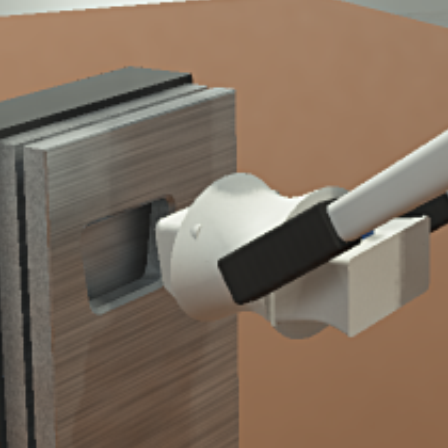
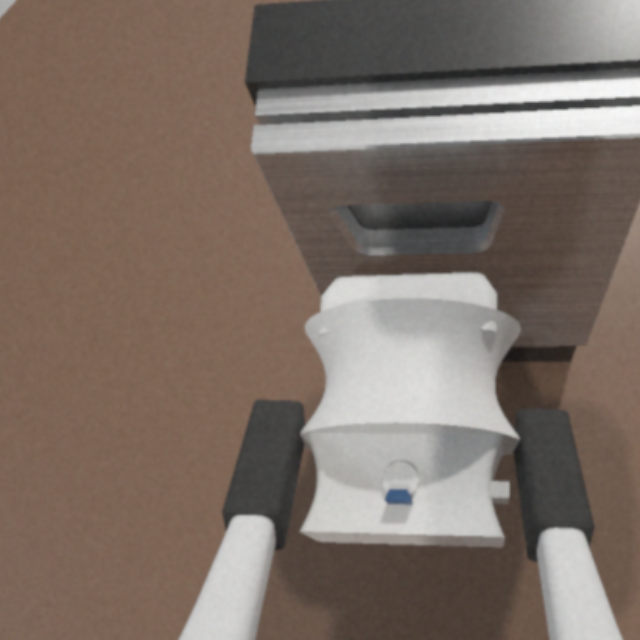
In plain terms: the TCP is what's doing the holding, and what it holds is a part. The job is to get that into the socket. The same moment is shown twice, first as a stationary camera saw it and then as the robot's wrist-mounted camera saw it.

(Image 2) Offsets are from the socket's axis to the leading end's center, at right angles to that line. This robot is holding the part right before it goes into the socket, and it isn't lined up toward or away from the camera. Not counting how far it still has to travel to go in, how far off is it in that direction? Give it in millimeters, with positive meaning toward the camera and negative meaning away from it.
+4.8 mm
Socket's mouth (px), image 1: (130, 254)
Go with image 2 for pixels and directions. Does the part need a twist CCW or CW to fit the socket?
It needs a 2° twist CW.
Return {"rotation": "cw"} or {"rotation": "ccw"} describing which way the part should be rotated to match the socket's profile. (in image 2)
{"rotation": "cw"}
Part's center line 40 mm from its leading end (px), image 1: (389, 275)
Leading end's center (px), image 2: (412, 293)
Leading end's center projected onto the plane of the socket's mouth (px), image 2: (414, 216)
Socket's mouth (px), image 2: (418, 230)
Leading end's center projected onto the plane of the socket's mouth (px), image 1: (128, 230)
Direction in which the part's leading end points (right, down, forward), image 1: [-0.84, -0.15, 0.52]
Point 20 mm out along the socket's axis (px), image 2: (415, 333)
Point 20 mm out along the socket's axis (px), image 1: (220, 270)
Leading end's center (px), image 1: (194, 241)
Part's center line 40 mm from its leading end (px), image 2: (404, 538)
